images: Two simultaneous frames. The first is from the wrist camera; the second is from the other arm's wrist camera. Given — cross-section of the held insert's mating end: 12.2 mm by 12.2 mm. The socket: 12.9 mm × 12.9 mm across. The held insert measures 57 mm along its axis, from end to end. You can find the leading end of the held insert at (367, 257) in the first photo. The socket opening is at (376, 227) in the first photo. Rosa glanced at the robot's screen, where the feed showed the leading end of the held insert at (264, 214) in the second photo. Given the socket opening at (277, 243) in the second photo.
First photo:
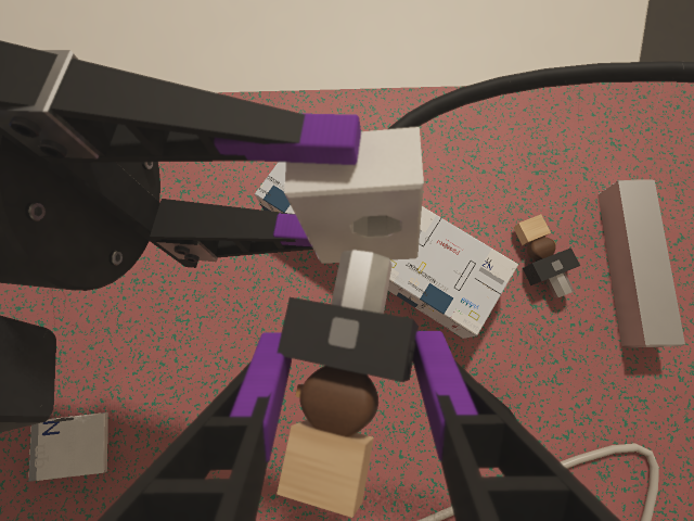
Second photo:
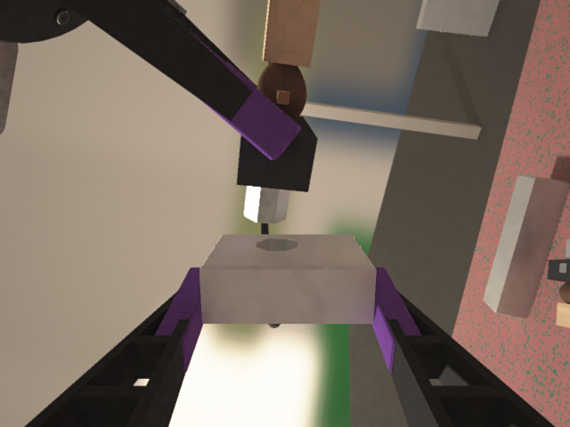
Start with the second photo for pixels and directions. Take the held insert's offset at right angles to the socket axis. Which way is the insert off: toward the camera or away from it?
Toward the camera, 2.1 mm.

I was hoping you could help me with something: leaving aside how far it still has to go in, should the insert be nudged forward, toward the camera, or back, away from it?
back

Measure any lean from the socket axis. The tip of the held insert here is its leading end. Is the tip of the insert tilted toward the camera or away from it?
away

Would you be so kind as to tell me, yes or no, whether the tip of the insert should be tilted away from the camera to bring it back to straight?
No

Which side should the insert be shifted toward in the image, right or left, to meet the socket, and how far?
Right, 3.7 mm

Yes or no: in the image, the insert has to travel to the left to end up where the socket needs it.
No

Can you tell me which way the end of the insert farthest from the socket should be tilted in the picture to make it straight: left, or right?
Left
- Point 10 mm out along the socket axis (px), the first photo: (377, 262)
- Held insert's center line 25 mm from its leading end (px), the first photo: (348, 357)
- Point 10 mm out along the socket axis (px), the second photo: (277, 212)
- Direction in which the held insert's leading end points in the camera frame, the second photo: [-0.14, 0.90, 0.41]
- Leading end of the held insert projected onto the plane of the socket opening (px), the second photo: (265, 246)
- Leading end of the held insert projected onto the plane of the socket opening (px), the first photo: (366, 221)

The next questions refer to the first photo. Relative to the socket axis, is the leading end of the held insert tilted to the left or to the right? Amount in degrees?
12 degrees right

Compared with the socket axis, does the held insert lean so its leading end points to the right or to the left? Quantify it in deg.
12 degrees right

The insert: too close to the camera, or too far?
Too close

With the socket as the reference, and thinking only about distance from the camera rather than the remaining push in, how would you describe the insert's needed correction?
Further from the camera
